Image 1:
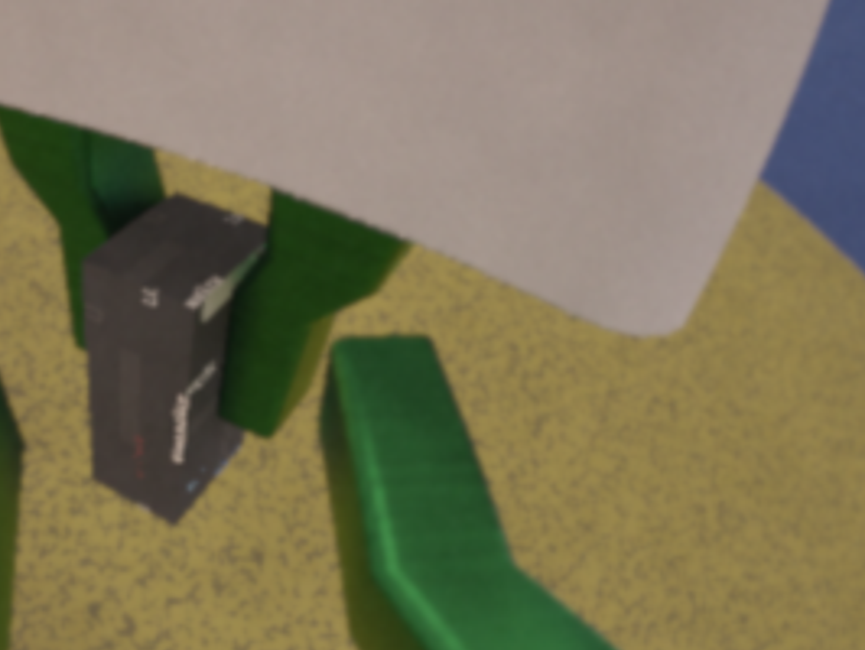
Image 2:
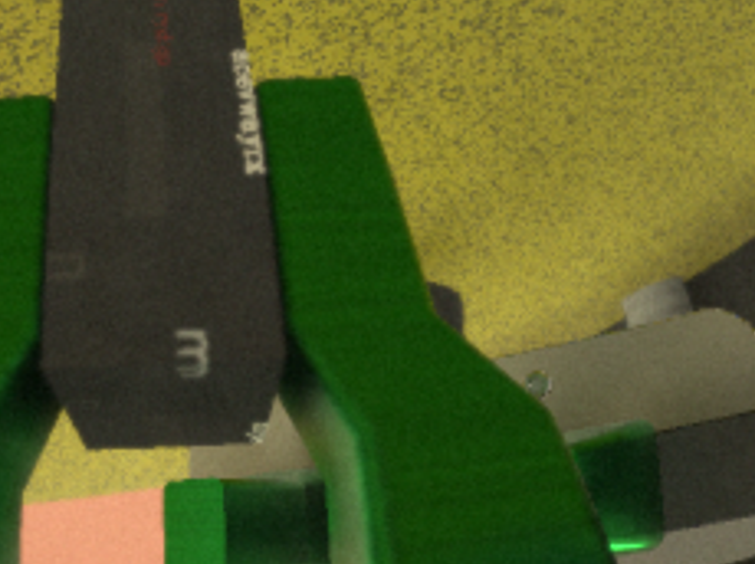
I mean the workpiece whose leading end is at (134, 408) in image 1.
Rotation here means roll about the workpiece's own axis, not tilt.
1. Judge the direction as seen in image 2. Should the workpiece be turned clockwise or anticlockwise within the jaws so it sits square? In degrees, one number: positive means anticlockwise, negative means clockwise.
0
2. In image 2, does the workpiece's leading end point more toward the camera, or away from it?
away
